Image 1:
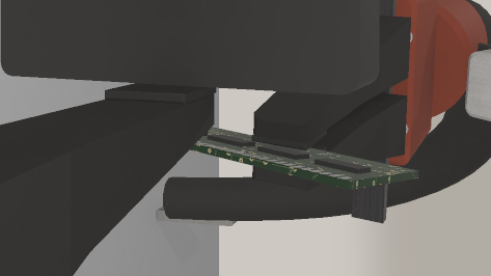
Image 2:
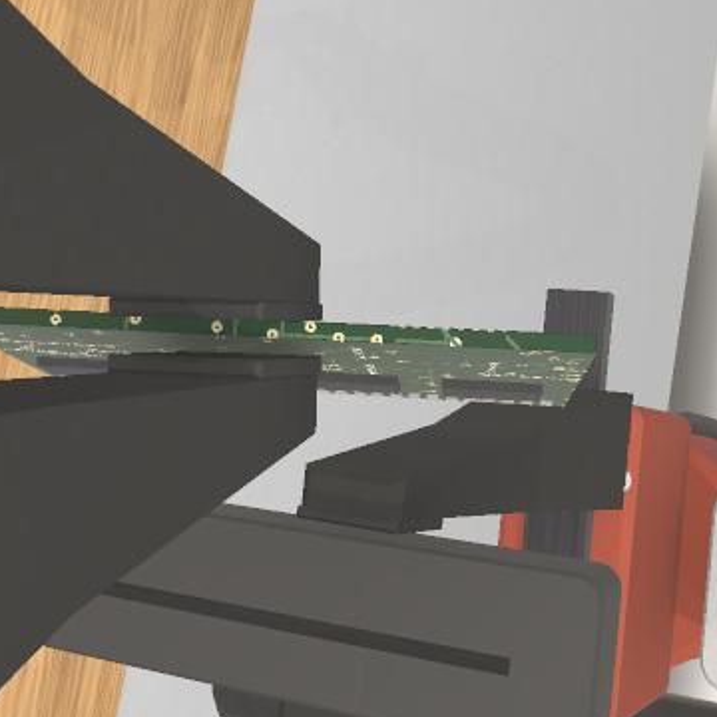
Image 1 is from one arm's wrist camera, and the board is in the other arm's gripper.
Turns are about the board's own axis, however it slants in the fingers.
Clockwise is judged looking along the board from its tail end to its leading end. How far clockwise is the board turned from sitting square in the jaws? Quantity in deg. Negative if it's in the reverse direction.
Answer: 1
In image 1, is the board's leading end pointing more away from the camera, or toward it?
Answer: toward
